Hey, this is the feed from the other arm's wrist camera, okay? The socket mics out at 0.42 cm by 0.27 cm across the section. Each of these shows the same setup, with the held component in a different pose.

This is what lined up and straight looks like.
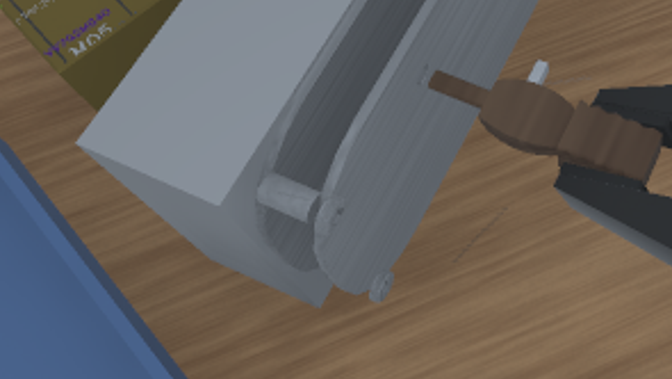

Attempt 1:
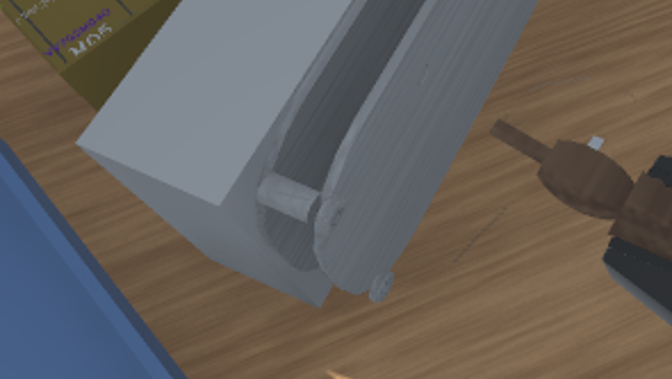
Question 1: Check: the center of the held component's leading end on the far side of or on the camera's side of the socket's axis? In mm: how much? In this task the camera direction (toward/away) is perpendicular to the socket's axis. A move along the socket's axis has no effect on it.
far side, 2.0 mm
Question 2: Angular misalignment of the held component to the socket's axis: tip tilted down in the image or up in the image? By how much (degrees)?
up, 8°
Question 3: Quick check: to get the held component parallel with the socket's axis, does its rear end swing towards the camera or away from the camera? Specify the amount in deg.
towards, 7°
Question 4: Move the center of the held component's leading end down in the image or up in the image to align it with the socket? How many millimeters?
up, 3.6 mm

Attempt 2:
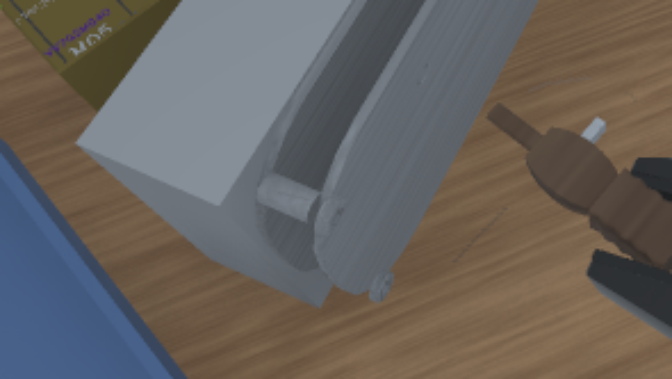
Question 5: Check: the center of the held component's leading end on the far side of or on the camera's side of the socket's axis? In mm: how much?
far side, 4.1 mm
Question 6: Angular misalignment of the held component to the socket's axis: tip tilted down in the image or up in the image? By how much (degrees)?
up, 14°
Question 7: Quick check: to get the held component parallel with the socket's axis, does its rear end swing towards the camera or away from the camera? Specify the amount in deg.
away, 8°
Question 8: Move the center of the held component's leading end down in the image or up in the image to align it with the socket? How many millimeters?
up, 1.3 mm
